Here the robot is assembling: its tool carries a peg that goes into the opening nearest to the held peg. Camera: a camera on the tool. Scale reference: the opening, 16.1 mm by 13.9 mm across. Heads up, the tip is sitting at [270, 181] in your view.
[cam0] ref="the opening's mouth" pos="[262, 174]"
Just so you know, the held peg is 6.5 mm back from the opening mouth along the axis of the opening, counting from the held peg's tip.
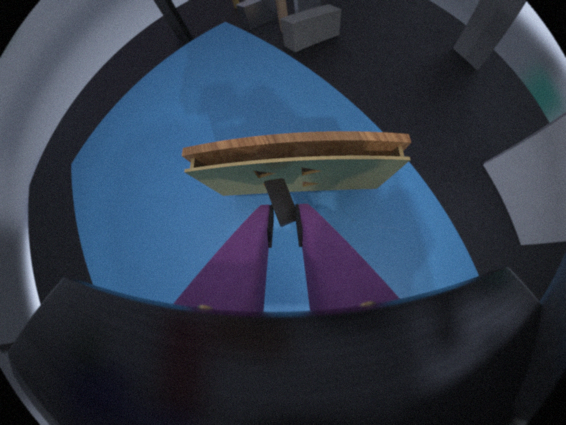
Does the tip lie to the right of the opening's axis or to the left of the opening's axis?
right
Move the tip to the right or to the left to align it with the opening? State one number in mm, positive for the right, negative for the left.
-5.5
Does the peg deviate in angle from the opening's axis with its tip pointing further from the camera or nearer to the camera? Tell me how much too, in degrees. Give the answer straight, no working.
further, 2°
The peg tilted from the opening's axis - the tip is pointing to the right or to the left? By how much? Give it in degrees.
left, 19°
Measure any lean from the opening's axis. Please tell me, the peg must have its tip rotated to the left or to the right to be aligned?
To the right.
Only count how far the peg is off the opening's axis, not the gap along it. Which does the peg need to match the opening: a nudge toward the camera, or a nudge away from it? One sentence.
It needs a nudge away from the camera.
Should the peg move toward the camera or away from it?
away
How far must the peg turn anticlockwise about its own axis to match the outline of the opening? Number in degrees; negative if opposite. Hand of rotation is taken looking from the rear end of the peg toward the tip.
6
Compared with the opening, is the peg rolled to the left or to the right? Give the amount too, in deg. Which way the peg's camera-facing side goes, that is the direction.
right, 6°
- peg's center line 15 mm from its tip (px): [278, 202]
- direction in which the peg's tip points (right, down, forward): [-0.35, -0.92, 0.16]
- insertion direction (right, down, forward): [-0.02, -0.99, 0.16]
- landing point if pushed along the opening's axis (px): [270, 172]
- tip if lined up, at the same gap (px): [262, 183]
